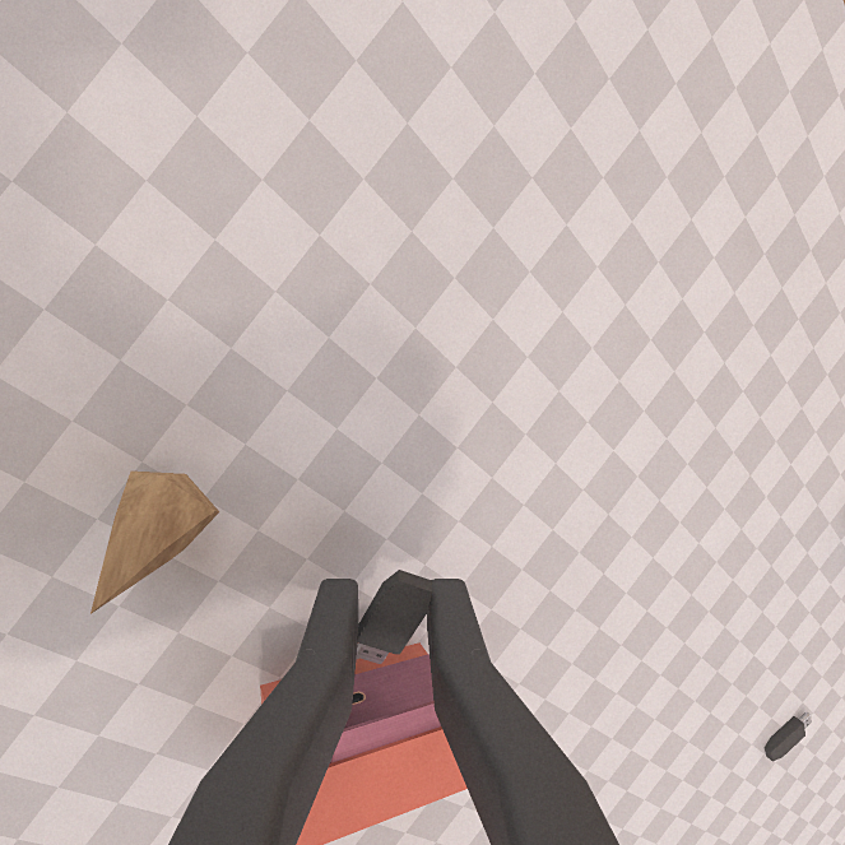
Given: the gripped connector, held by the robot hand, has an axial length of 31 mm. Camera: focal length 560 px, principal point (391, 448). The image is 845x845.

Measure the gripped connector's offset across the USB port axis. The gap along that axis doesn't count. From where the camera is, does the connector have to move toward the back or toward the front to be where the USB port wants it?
front

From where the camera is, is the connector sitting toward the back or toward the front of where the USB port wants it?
back

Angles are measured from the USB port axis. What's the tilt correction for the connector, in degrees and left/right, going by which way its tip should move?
21° right

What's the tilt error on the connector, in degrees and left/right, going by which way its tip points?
21° left

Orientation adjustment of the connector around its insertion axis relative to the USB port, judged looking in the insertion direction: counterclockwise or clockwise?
counterclockwise

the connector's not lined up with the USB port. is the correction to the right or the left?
to the left

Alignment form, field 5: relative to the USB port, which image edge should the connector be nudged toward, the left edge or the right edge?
Left edge

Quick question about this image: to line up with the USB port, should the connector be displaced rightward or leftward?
It should be displaced leftward.

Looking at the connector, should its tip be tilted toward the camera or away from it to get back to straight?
toward
